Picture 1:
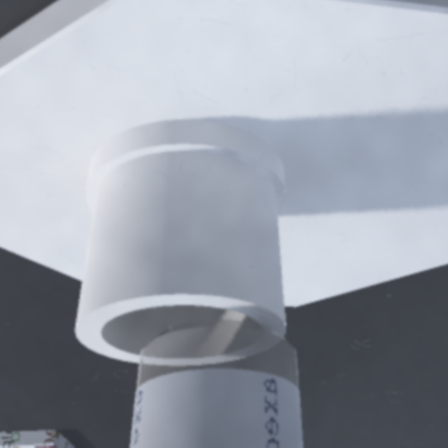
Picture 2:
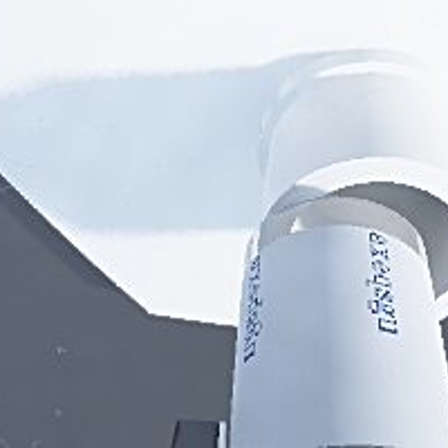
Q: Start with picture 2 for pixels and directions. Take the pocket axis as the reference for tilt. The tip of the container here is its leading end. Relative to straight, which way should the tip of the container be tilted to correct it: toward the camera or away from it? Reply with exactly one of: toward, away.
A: away
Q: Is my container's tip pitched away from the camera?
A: No.
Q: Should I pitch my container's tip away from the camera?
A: Yes.
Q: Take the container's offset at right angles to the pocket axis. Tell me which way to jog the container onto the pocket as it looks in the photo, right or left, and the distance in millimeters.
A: Right, 6.6 millimeters
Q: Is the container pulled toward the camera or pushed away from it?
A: pulled
